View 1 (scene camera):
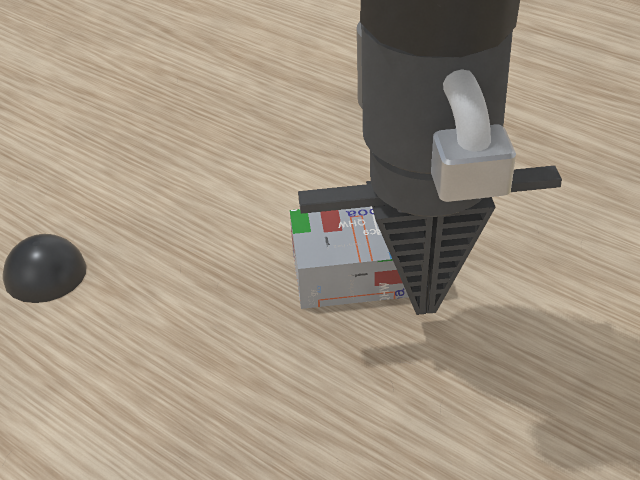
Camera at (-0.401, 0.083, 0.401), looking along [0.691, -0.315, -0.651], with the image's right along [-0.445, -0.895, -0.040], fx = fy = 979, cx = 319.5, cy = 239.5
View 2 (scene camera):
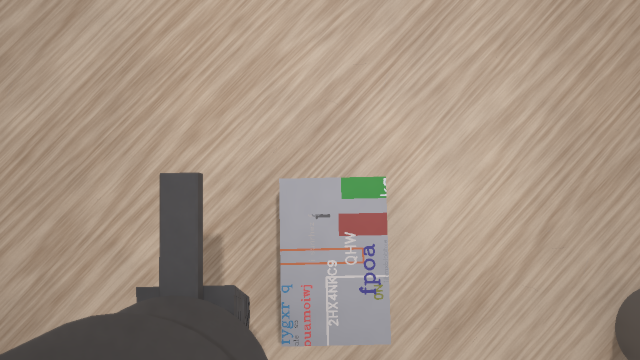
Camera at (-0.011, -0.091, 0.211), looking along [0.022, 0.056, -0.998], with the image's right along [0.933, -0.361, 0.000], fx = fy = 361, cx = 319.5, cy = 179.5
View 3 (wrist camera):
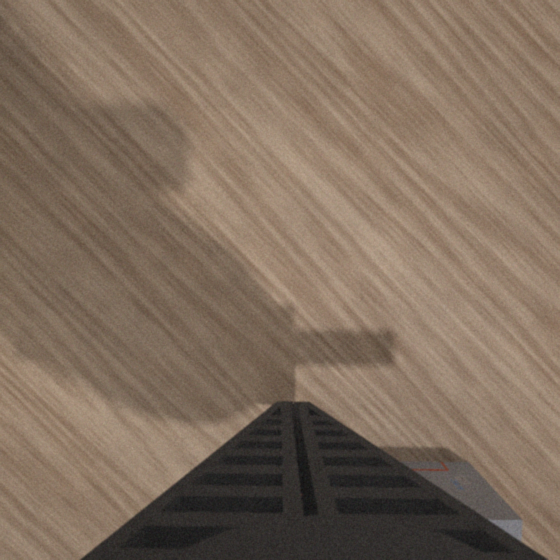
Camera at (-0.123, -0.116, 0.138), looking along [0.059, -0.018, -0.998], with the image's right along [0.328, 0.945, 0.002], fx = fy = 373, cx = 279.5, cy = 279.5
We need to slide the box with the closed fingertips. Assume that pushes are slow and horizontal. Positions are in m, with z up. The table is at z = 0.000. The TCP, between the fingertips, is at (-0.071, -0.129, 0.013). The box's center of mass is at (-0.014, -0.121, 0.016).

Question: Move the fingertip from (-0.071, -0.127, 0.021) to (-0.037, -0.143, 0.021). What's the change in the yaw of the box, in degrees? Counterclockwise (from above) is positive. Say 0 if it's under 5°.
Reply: 17
